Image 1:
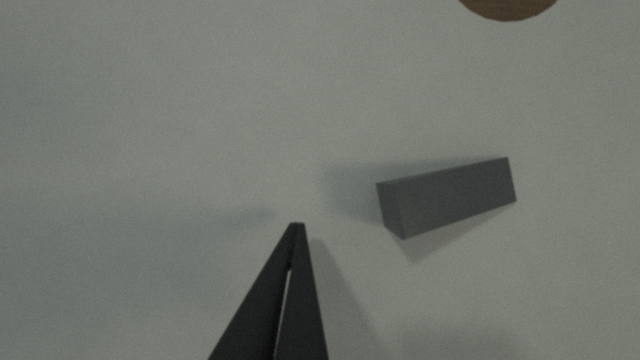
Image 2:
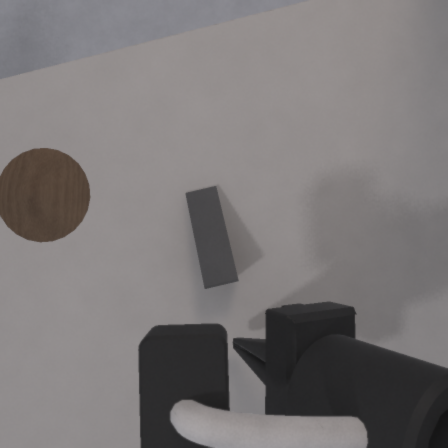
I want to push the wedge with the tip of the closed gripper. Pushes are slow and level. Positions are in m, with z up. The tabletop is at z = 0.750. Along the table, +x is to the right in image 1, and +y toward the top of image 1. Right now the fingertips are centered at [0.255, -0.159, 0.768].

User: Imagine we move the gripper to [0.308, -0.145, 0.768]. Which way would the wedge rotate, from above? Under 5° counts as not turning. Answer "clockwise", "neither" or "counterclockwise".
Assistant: neither

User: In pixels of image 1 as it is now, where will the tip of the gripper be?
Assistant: [394, 201]

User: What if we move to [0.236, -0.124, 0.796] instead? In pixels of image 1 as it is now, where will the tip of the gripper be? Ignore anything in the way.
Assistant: [248, 158]
